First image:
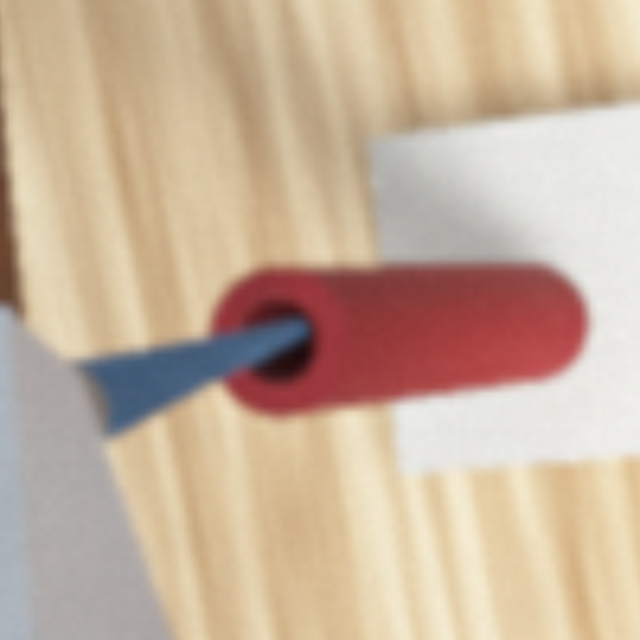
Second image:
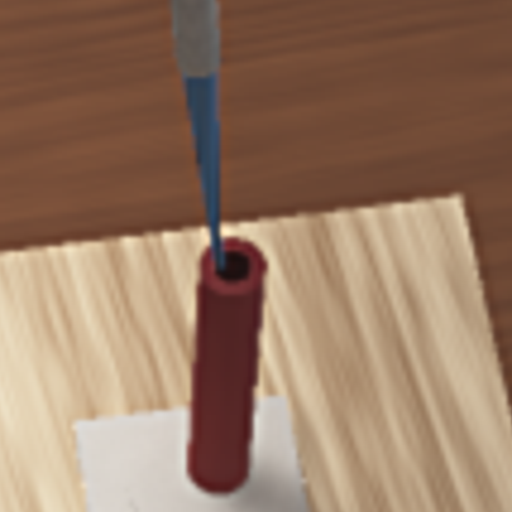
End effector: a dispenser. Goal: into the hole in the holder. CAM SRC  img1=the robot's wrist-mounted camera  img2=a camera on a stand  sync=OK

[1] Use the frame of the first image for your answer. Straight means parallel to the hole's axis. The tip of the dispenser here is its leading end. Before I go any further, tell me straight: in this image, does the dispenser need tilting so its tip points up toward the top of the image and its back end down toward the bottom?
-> No
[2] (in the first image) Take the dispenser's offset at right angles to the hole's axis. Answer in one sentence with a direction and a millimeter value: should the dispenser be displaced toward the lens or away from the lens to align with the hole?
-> It should be displaced 2 mm away from the lens.
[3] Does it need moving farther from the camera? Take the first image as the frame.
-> Yes.
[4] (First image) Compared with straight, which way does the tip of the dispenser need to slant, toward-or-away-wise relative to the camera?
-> Toward the camera
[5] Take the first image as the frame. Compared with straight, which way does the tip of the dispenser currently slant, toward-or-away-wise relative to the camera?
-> Away from the camera
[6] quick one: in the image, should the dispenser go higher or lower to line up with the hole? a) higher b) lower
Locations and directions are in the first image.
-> b
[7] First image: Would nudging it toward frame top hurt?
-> Yes
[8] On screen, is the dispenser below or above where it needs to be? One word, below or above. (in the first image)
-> above
